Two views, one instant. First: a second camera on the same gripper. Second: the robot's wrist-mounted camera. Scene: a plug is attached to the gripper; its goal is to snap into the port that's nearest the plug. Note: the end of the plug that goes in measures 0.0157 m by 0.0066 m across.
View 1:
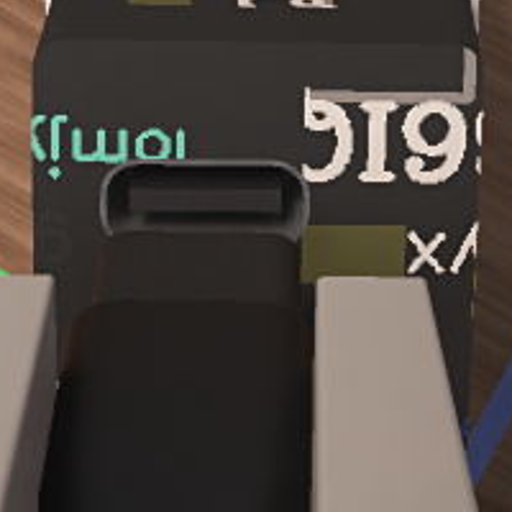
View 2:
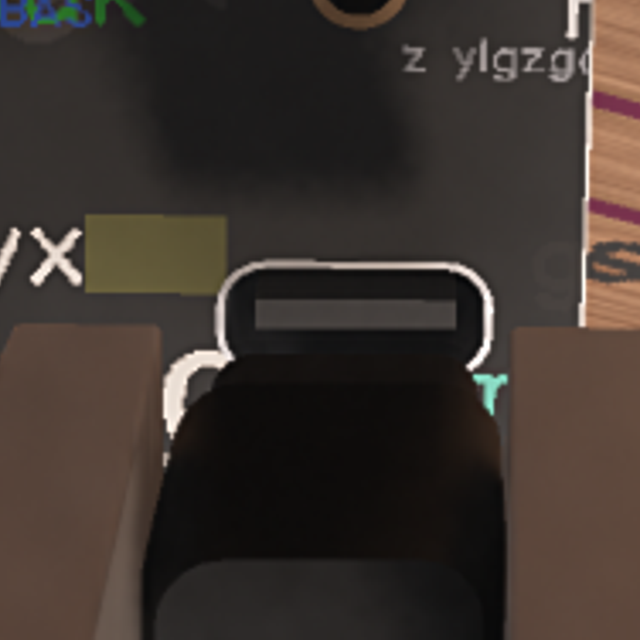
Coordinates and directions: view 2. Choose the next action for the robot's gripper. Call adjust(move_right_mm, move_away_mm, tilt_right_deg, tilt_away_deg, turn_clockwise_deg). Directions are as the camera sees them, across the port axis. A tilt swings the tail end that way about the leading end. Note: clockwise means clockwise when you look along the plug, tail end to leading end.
adjust(0.1, -0.1, 0, 9, 0)
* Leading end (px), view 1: (200, 264)
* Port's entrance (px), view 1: (205, 204)
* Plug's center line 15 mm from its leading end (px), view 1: (188, 390)
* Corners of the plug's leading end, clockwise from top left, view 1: (98, 228), (302, 231), (300, 300), (100, 298)
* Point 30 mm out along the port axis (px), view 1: (186, 394)
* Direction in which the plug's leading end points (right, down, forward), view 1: [-0.04, -0.40, 0.92]
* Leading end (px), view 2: (344, 406)
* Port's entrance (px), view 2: (355, 320)
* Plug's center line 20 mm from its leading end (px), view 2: (331, 540)
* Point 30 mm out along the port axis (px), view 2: (329, 585)
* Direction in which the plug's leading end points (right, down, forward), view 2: [-0.08, -0.10, 0.99]
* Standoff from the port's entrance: 11 mm
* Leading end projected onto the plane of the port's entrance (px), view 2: (353, 321)
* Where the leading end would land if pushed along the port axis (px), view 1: (206, 204)
